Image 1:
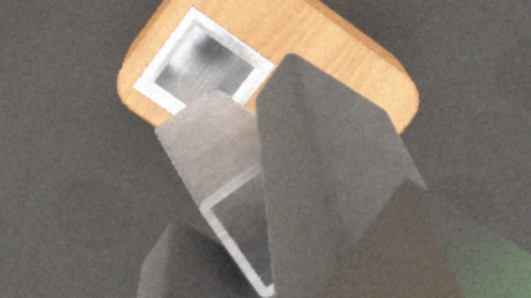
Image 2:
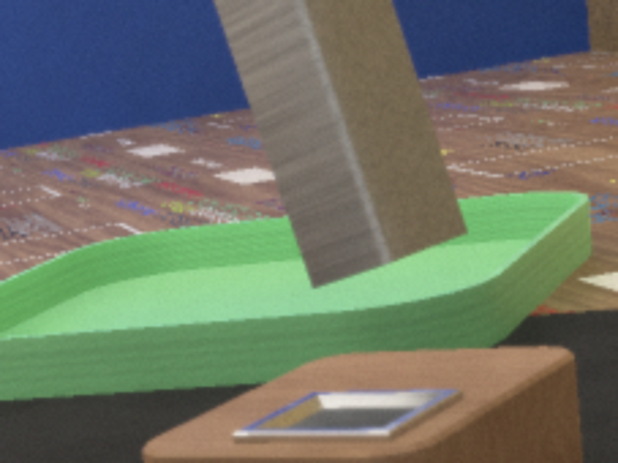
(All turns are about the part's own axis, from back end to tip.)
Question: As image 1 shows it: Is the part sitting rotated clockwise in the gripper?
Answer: yes

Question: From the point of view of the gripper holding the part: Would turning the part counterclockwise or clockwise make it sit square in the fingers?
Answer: counterclockwise

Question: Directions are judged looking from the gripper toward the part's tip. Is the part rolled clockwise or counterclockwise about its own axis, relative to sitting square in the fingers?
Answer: clockwise

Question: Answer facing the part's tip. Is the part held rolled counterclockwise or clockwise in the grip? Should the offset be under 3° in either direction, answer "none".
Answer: counterclockwise

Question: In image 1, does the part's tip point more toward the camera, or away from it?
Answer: away
